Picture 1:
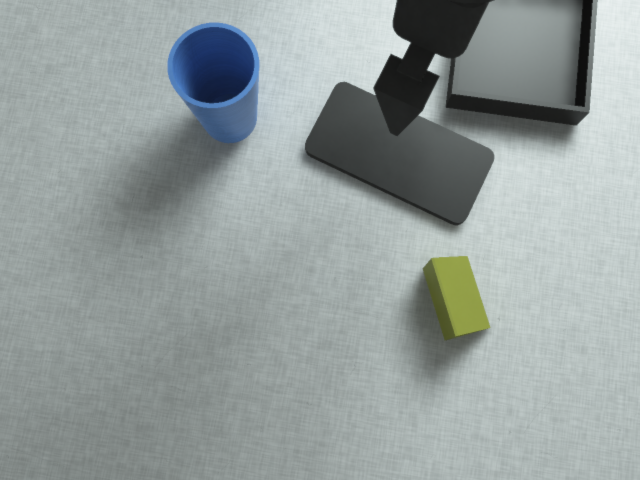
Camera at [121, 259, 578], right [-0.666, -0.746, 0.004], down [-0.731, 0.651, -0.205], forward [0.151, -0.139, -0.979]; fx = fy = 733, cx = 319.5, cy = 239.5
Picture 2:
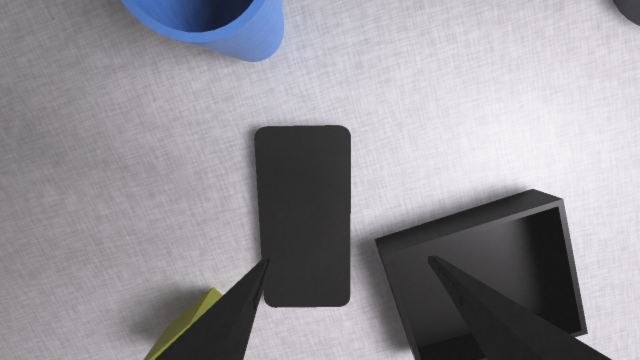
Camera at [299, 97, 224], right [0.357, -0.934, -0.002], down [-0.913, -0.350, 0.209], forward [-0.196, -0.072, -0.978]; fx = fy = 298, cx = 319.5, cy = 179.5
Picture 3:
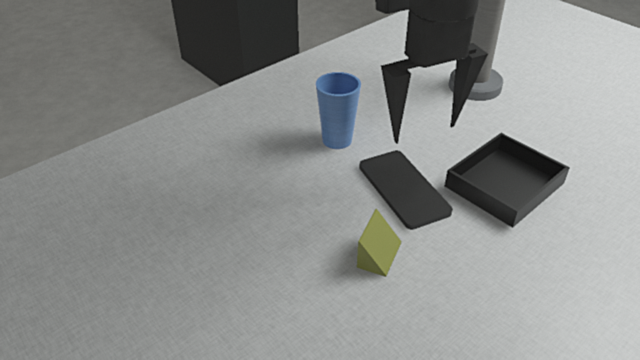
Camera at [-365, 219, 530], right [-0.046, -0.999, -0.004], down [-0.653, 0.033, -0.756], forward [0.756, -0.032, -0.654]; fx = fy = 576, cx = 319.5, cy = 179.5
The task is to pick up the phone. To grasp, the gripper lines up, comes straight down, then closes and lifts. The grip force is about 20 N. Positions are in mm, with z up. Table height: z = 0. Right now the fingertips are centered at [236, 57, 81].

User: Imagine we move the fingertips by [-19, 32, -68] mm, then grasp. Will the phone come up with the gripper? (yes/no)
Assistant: no

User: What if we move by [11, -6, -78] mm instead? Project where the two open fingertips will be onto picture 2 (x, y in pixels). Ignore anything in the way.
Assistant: [299, 203] and [405, 201]

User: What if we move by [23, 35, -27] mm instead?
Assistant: [234, 185] and [374, 183]
